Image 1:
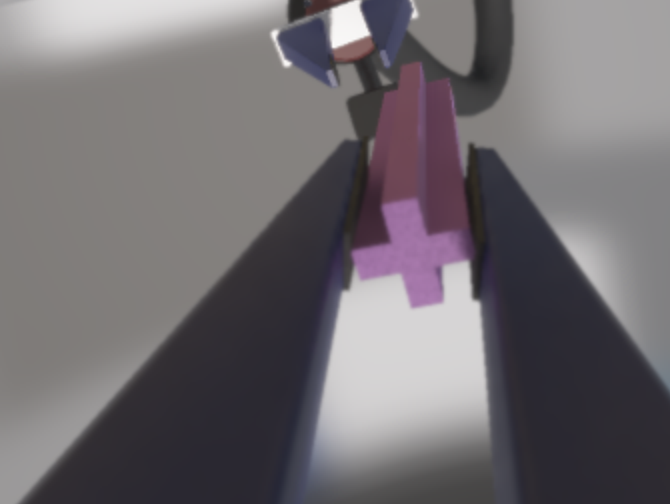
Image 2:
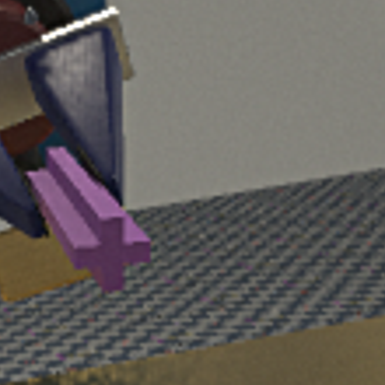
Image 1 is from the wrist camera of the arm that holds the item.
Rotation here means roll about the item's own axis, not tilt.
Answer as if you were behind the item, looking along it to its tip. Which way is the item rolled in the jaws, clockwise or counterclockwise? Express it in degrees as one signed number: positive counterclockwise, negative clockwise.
16
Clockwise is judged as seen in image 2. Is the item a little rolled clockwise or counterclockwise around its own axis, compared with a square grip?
Clockwise
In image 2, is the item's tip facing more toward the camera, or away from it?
Toward
